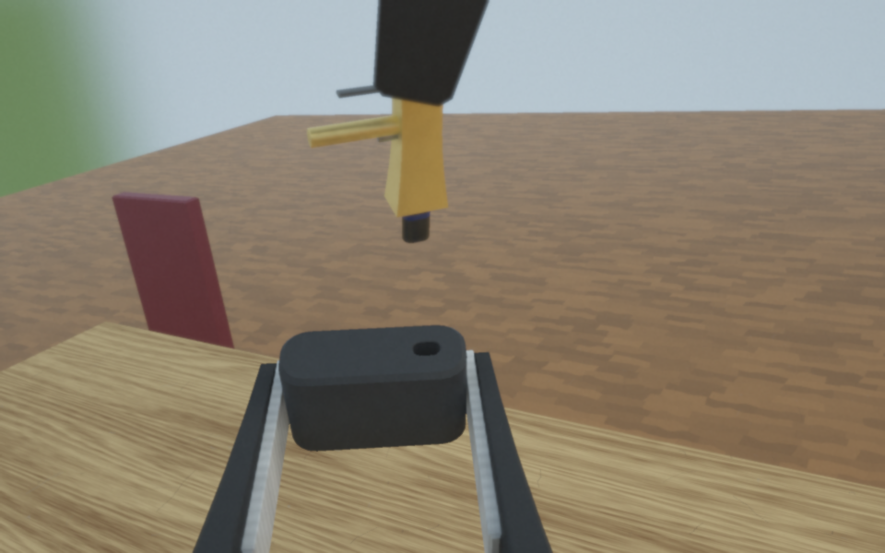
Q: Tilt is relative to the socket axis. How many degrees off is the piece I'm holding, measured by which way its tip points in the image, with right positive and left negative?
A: -2°
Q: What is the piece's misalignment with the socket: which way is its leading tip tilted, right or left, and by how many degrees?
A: Left, 2 degrees
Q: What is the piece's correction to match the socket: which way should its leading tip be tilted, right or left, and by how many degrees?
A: Right, 2 degrees
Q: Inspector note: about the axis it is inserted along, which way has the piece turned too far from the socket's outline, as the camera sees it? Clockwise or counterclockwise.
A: counterclockwise
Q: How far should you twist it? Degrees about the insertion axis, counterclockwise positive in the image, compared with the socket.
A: -18
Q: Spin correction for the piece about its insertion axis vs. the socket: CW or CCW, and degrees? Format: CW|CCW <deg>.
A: CW 18
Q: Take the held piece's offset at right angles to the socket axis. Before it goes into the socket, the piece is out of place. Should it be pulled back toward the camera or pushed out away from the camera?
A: Pushed out
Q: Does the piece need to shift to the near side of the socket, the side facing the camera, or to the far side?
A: far
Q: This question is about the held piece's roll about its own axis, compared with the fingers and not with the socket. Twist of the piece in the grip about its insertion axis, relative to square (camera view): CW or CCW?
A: CCW
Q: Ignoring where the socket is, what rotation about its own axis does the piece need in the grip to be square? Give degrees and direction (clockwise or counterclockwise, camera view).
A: 19° clockwise
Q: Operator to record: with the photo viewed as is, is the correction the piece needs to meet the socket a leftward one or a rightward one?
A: Rightward
